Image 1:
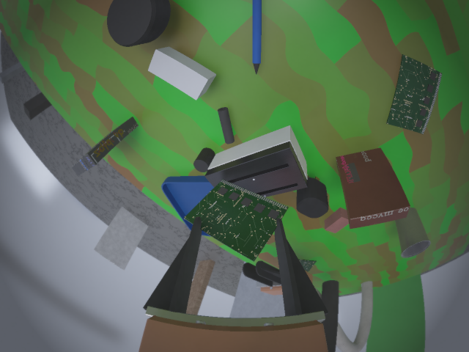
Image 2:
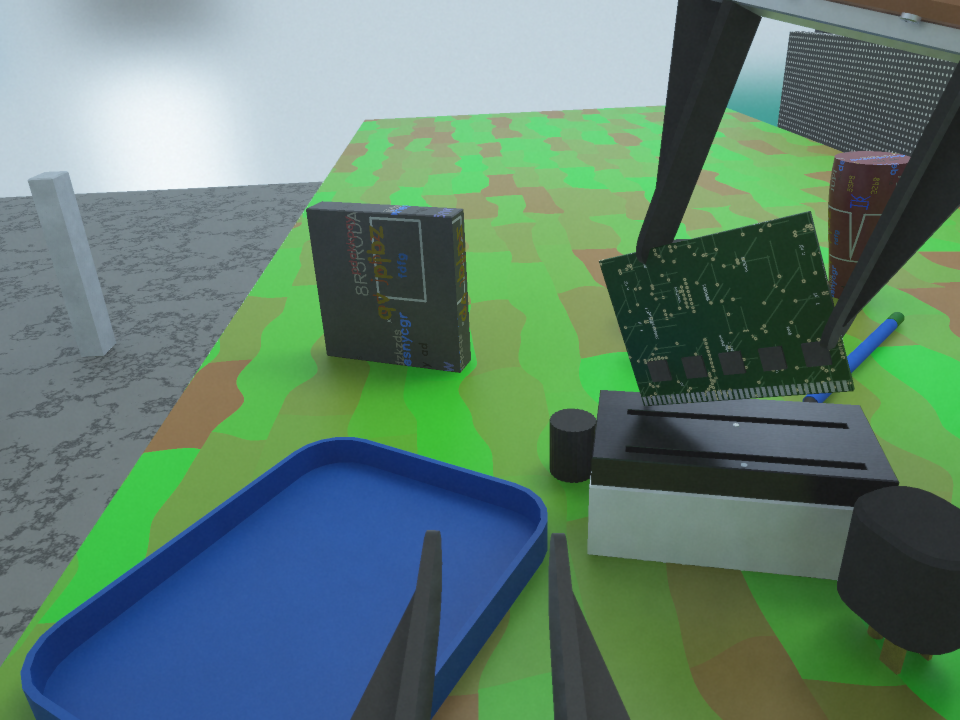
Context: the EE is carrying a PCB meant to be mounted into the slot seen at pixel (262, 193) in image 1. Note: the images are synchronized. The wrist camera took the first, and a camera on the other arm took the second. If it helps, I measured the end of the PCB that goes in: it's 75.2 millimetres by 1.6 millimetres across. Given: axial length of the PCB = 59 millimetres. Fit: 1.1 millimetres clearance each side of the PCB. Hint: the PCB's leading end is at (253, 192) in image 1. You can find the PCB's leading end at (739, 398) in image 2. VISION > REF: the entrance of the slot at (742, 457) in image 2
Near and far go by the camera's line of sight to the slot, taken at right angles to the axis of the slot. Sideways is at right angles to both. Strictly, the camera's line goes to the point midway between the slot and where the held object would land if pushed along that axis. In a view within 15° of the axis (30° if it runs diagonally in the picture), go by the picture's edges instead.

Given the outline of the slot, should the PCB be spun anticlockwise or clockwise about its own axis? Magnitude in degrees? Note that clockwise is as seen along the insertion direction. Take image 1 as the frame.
26° anticlockwise
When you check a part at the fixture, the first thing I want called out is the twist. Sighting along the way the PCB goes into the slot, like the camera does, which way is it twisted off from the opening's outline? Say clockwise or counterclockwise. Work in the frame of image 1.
clockwise
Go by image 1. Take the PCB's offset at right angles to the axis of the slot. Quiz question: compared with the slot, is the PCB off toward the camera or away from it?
Toward it
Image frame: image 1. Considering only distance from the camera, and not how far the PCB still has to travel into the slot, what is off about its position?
It is too close to the camera
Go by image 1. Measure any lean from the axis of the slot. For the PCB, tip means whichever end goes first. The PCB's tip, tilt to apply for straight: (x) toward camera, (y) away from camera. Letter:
y
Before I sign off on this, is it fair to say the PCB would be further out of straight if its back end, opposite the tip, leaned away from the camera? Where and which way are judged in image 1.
Yes
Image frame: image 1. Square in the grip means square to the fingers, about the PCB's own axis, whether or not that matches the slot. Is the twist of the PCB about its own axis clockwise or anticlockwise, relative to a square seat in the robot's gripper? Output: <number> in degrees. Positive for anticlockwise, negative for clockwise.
7
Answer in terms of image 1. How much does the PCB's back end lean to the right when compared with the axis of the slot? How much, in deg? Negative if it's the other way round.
-21
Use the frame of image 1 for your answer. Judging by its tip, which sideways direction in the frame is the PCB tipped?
Right
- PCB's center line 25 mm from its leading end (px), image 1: (238, 210)
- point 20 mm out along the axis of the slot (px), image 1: (260, 207)
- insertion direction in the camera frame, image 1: [0.25, -0.66, 0.71]
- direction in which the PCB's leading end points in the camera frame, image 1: [0.58, -0.59, 0.56]
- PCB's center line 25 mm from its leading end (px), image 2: (720, 332)
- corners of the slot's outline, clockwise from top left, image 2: (626, 445), (864, 463), (867, 469), (625, 451)
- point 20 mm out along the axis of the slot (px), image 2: (749, 405)
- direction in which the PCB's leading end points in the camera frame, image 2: [0.33, 0.92, 0.21]
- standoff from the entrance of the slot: 1.37 cm
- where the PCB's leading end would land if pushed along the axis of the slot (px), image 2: (735, 432)
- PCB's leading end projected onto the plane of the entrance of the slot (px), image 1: (255, 182)
